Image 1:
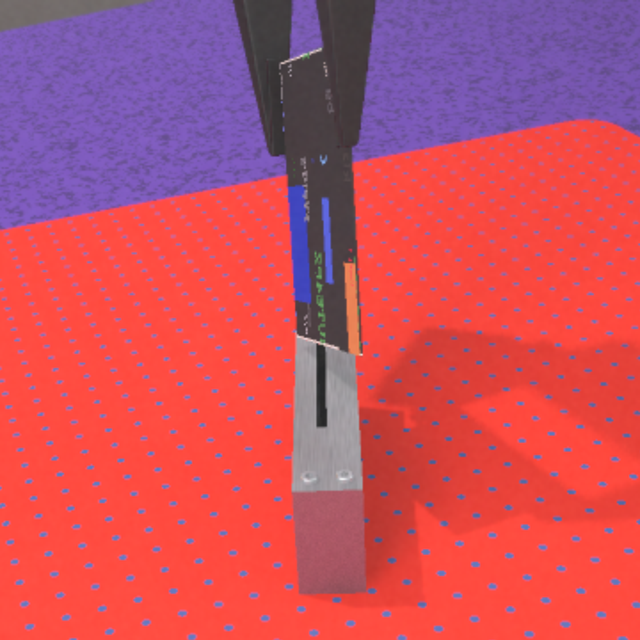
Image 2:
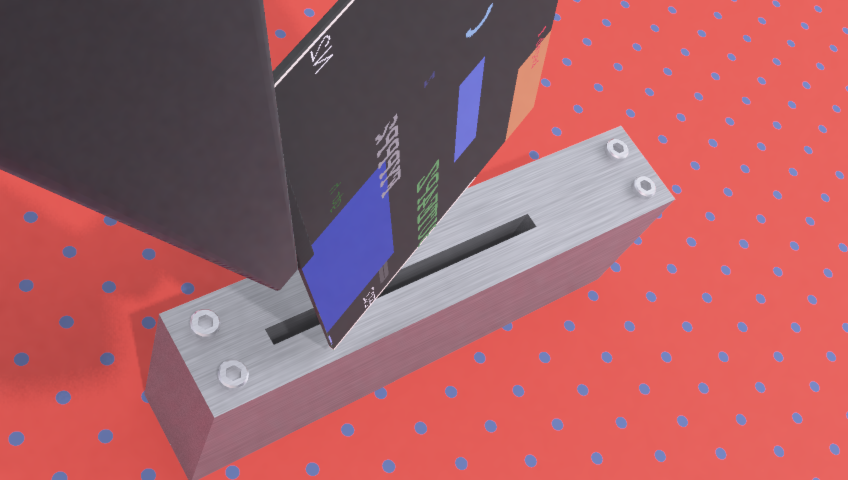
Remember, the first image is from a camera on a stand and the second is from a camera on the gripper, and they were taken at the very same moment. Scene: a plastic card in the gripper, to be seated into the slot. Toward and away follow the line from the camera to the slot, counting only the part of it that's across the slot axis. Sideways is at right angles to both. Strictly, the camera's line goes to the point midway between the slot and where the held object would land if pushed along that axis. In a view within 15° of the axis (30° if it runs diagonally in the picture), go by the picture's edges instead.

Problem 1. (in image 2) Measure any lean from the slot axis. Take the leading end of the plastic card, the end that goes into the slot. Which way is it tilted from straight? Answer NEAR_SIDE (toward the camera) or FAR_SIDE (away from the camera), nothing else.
FAR_SIDE
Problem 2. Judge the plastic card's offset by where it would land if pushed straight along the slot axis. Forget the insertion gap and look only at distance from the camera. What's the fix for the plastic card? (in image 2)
Move it toward the camera.
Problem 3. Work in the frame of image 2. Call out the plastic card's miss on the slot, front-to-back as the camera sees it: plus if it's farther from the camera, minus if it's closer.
+3.2 mm
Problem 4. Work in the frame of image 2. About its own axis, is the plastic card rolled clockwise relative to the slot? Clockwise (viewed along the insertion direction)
No
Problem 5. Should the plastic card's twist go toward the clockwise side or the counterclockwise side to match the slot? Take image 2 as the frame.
clockwise
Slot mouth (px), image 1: (321, 379)
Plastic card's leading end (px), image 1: (327, 346)
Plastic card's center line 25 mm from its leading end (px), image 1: (322, 263)
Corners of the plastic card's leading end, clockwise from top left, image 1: (298, 337), (300, 337), (361, 355), (358, 356)
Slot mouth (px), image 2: (410, 274)
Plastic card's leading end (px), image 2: (435, 222)
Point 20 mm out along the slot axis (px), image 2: (446, 217)
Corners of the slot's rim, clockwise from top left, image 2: (264, 329), (527, 213), (536, 226), (273, 345)
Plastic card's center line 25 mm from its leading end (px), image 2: (437, 164)
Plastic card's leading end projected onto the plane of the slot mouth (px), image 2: (413, 258)
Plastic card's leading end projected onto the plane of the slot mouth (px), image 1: (329, 382)
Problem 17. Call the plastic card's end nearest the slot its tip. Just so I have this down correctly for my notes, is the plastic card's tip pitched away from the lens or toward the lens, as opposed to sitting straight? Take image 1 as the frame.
Toward
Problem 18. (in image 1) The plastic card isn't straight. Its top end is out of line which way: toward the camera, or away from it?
away
